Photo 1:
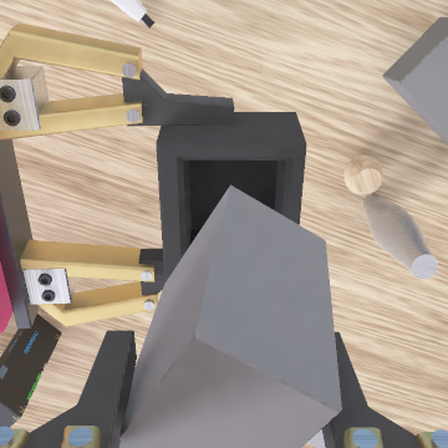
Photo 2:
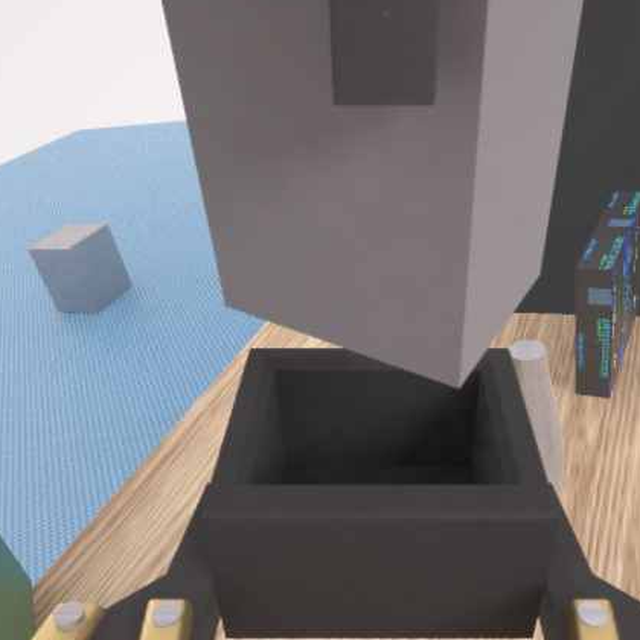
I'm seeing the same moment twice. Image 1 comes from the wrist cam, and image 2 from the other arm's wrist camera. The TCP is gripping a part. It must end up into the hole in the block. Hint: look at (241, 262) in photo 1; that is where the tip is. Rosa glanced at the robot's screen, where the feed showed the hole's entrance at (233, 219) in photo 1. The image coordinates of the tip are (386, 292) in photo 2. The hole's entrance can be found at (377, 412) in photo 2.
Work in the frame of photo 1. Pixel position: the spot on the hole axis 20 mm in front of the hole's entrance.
(234, 251)

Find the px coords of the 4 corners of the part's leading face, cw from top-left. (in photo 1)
(231, 186), (322, 239), (250, 327), (167, 282)

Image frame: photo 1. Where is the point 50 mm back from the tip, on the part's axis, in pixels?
(223, 379)

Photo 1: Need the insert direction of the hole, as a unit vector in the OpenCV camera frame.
[0.01, -0.53, 0.85]

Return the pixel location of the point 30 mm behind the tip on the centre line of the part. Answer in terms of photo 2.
(382, 113)

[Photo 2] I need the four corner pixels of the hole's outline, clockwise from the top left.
(274, 362), (481, 362), (507, 476), (247, 476)

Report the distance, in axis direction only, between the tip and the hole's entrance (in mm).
23.9 mm

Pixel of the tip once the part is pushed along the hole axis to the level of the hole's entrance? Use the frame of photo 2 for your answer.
(385, 405)

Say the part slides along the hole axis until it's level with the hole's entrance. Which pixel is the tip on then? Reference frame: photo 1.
(240, 223)

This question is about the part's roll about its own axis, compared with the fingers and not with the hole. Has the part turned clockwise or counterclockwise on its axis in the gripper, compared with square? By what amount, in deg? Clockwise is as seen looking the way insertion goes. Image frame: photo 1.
Clockwise, 30°

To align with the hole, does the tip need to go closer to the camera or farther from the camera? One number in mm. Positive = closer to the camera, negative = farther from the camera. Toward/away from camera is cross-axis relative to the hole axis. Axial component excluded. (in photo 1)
1.6

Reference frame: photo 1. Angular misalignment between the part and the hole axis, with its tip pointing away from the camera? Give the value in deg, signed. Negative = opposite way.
2

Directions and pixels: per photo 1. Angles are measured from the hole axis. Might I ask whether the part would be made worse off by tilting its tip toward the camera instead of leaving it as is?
No

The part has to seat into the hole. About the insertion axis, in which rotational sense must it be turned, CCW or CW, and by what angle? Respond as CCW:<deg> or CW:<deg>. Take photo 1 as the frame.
CCW:30

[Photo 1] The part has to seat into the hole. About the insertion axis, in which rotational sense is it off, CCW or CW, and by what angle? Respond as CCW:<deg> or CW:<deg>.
CW:30

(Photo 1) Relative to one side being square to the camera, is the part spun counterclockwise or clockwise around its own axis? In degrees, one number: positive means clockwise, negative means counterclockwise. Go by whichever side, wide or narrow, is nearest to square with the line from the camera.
24

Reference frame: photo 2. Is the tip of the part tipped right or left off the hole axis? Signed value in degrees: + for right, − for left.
1

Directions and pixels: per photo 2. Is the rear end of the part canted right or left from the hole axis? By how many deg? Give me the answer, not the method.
Left, 1°
